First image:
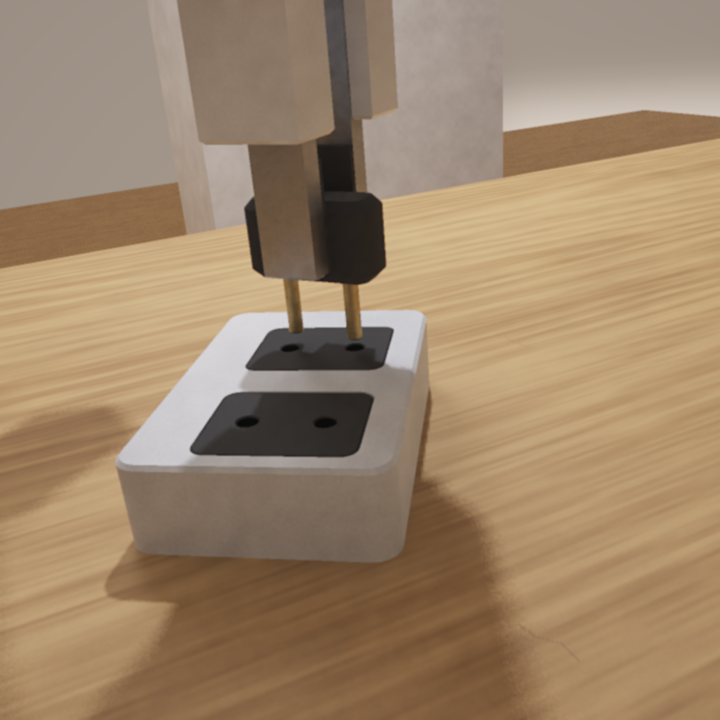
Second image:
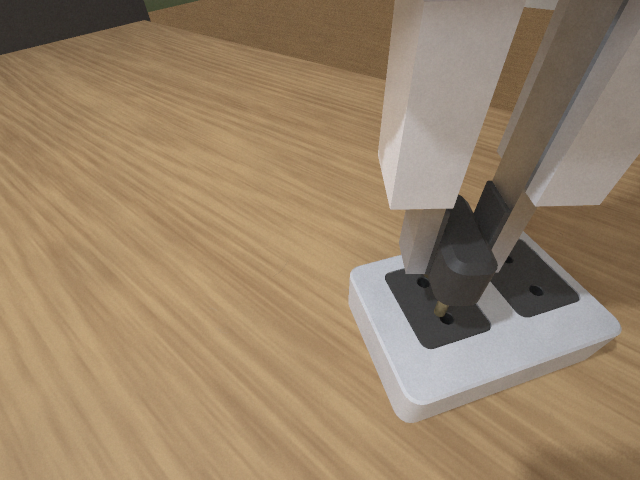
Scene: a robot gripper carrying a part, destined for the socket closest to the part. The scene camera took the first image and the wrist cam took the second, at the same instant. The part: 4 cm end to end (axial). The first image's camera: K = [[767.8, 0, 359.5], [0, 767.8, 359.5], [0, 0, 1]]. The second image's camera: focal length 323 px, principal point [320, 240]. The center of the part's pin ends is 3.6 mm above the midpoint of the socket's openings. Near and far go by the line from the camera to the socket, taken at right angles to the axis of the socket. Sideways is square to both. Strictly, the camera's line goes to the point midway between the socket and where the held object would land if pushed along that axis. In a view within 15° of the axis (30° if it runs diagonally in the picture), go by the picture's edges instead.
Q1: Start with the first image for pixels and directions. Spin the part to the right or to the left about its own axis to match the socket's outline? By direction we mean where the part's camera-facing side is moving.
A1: right
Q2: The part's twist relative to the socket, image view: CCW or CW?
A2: CW
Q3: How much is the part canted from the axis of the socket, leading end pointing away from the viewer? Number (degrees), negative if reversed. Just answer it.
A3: 0
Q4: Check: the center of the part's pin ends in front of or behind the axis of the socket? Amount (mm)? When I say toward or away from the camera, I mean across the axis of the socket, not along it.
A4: 1 mm behind
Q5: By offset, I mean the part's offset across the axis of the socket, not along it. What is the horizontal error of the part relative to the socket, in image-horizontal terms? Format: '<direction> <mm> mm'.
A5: right 1 mm
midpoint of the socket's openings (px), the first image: [322, 347]
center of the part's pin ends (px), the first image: [325, 334]
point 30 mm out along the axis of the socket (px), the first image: [311, 246]
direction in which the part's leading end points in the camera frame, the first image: [0.08, 0.91, 0.41]
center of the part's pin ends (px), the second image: [433, 293]
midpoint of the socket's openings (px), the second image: [434, 299]
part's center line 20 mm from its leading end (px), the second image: [445, 263]
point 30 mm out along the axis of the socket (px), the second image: [453, 253]
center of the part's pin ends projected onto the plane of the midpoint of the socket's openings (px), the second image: [431, 297]
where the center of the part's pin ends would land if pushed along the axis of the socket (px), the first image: [326, 346]
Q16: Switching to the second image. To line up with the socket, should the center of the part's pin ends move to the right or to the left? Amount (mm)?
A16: 1 mm right
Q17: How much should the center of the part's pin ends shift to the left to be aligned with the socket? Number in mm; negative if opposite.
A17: -1
